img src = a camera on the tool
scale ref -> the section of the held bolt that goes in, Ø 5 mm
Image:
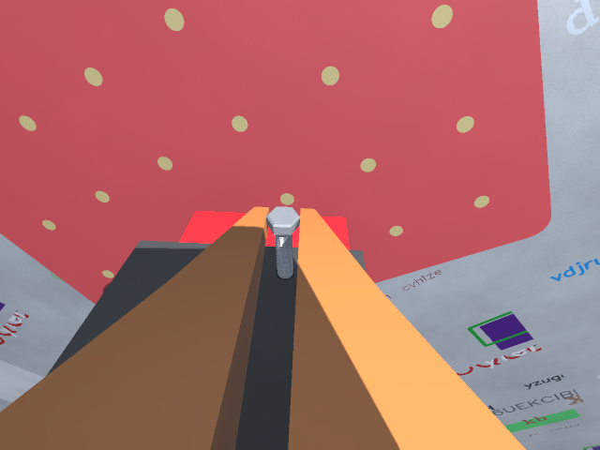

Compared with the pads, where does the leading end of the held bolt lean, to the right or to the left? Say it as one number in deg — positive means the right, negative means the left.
1

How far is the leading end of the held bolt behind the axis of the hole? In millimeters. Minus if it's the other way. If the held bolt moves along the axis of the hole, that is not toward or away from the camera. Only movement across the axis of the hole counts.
-2

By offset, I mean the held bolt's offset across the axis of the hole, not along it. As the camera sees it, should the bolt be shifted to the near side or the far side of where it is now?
the far side

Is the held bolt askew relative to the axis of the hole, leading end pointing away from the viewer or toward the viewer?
Away

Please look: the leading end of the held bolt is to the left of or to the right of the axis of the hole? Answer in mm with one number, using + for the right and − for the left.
0
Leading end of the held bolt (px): (285, 272)
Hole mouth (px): (285, 272)
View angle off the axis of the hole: 44°
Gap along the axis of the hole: 1 mm
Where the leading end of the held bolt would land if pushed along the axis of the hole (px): (285, 275)
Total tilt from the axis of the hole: 7°
